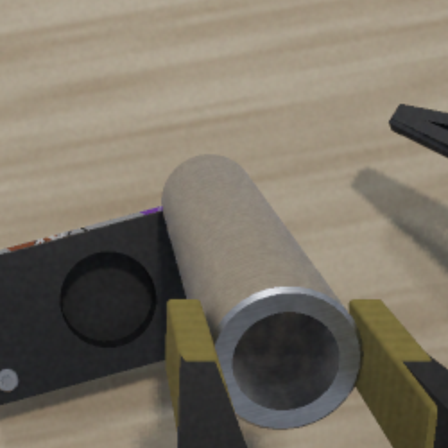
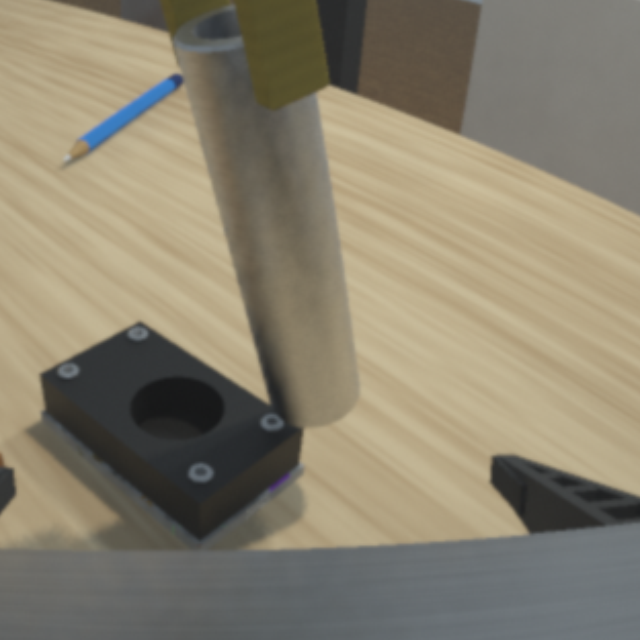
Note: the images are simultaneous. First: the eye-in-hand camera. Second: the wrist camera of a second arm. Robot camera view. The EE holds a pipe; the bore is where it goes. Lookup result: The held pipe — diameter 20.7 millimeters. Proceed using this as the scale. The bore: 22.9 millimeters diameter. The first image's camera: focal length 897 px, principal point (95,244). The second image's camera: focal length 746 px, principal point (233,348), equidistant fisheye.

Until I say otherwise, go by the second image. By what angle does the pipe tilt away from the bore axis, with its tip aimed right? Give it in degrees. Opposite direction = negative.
+14
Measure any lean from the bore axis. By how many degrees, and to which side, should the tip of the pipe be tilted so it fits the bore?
14° to the left
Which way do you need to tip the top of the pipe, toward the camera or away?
away
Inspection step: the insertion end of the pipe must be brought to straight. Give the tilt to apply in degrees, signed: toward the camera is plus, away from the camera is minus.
7°
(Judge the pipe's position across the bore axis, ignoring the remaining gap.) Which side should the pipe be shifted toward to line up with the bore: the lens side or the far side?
the far side
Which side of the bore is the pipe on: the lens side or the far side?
the lens side
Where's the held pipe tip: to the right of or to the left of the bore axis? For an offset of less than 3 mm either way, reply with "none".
right
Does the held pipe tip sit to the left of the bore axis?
no
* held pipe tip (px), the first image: (207,199)
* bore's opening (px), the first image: (108,299)
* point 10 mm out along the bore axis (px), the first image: (110,304)
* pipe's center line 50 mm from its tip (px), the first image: (243,273)
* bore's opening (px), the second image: (177,406)
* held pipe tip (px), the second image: (314,392)
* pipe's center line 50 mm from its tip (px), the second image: (276,206)
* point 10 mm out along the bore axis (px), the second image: (176,374)
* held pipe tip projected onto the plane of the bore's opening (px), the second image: (309,429)
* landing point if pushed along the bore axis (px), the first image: (200,200)
